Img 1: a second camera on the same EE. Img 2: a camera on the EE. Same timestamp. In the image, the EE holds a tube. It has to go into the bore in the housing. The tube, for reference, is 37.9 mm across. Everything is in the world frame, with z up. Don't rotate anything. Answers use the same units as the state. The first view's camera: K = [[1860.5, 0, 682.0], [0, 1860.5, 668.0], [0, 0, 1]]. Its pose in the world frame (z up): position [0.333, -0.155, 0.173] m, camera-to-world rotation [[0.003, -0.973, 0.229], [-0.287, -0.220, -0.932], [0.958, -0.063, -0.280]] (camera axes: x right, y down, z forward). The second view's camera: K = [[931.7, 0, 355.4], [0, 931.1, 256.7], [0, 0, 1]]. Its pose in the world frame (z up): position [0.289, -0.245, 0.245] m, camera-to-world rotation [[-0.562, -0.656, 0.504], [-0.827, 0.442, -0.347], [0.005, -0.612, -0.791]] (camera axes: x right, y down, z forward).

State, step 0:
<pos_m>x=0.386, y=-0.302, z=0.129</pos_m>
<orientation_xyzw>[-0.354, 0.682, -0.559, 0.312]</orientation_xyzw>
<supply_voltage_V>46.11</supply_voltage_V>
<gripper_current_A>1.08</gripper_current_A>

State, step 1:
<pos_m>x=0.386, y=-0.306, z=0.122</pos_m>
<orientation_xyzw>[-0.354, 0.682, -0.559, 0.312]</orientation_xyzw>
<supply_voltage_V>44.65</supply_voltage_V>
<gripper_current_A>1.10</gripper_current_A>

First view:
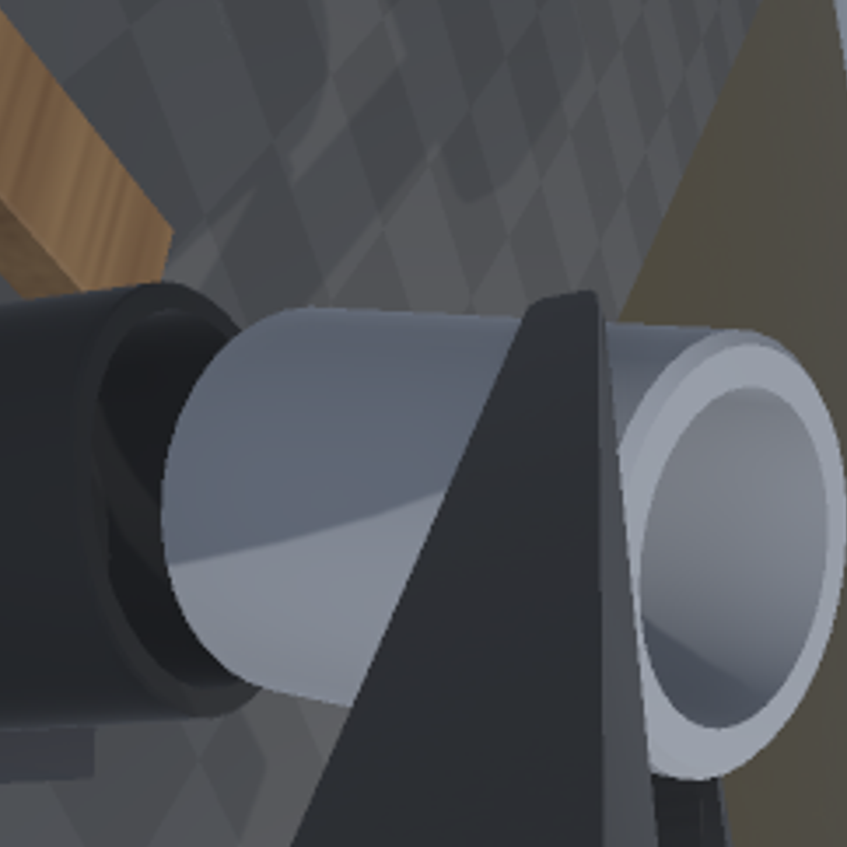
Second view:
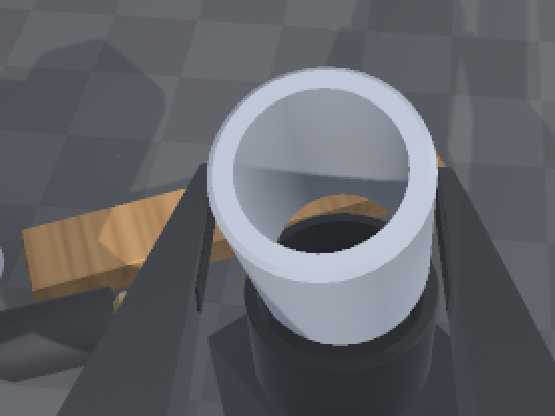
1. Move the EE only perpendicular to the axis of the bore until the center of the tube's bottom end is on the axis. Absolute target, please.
x=0.388, y=-0.307, z=0.122

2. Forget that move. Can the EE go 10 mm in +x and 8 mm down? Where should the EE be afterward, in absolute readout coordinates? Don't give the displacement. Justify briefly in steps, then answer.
Now at x=0.386, y=-0.306, z=0.122
Move by x=0.010, y=0.000, z=-0.008
x: 0.386 + 0.010 = 0.396
y: -0.306 + 0.000 = -0.306
z: 0.122 - 0.008 = 0.114
Answer: x=0.396, y=-0.306, z=0.114

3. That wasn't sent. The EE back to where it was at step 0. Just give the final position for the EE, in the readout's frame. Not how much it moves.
x=0.386, y=-0.302, z=0.129

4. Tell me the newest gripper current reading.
1.10 A
